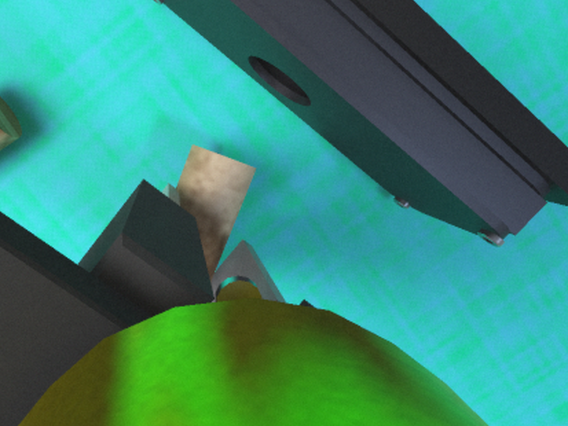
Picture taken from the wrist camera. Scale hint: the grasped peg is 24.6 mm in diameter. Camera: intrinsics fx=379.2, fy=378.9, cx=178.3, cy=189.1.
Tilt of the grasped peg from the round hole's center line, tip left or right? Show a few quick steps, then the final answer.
Tip at (224, 156)
20 mm back along its center line: (204, 207)
If it were straight, that would be at (190, 198)
The difference has a component of 16.4 px right
At about 2.72 px/mm, that's 16.4 / 2.72 = 6.0 mm
Its back end leans asin(6.0 / 20) = 17° that way, so its tip points left
Final answer: Left

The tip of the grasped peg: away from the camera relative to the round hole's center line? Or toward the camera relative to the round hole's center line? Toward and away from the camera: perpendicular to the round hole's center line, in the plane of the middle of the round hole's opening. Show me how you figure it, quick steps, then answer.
Tip at (224, 156), round hole at (278, 81)
Gap along the axis ≈ 30.5 mm
Pushed straight in, it lands at (279, 87)
Its miss has a component of 4.4 px away from the camera
Scale that way ≈ 0.68 px/mm
Offset = 4.4 / 0.68 = 6.5 mm
Final answer: Away

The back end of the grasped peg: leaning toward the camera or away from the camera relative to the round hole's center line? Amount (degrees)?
0°

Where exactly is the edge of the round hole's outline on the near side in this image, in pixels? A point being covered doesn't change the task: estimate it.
(285, 73)

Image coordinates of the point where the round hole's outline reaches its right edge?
(309, 105)

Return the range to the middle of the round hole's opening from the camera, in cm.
13.6 cm

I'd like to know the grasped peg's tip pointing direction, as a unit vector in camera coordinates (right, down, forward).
[0.35, -0.93, -0.12]

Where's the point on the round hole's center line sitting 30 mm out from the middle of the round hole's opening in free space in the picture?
(222, 152)

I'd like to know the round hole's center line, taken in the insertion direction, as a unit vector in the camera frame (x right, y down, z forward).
[0.61, -0.78, -0.15]

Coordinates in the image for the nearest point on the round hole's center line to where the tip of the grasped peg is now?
(221, 153)
